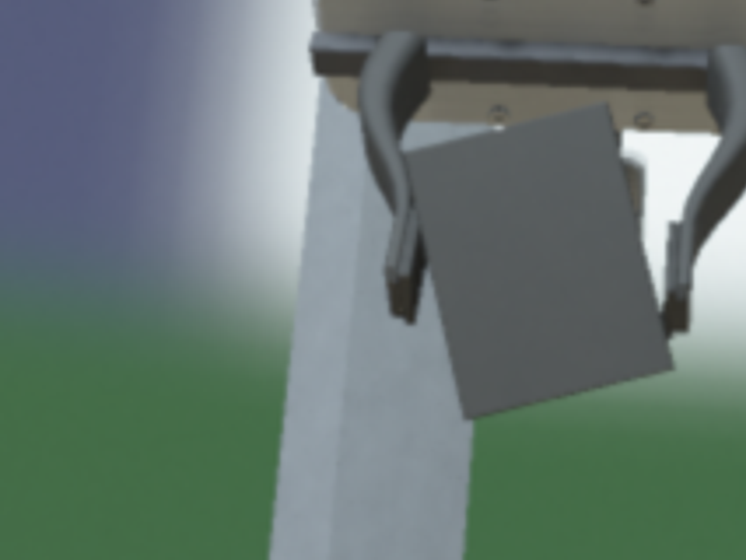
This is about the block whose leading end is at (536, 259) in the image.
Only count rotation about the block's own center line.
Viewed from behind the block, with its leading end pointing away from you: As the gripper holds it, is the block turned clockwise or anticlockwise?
clockwise
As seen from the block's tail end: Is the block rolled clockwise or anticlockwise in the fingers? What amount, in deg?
clockwise, 17°
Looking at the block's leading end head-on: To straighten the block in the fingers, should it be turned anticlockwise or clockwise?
clockwise
